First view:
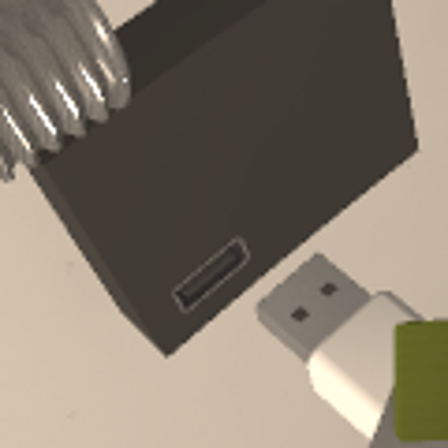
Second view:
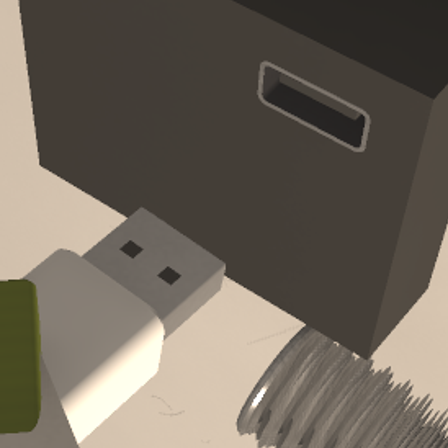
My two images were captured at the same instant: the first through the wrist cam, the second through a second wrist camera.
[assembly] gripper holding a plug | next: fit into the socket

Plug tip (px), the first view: (287, 286)
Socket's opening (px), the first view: (211, 274)
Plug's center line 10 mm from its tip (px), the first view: (338, 329)
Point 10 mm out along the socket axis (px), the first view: (250, 310)
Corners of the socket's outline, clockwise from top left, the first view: (174, 291), (238, 238), (247, 258), (185, 310)
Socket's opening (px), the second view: (312, 106)
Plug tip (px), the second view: (181, 247)
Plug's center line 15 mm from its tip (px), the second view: (90, 325)
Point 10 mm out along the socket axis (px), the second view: (256, 165)
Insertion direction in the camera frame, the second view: [0.65, -0.69, 0.31]
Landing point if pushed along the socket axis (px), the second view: (275, 148)
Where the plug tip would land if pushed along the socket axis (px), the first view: (214, 223)

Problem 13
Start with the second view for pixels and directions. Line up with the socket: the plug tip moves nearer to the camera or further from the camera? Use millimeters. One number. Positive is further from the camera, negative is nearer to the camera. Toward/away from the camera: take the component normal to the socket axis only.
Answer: -9.8

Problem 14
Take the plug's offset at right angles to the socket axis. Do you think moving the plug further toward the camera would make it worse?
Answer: No

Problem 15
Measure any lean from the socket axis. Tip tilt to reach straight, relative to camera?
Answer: 5° toward the camera.

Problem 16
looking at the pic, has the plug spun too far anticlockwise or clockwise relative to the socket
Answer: clockwise

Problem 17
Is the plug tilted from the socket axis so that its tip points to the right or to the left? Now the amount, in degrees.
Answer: Right, 5°

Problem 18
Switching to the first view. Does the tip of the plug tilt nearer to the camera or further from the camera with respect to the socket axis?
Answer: Nearer
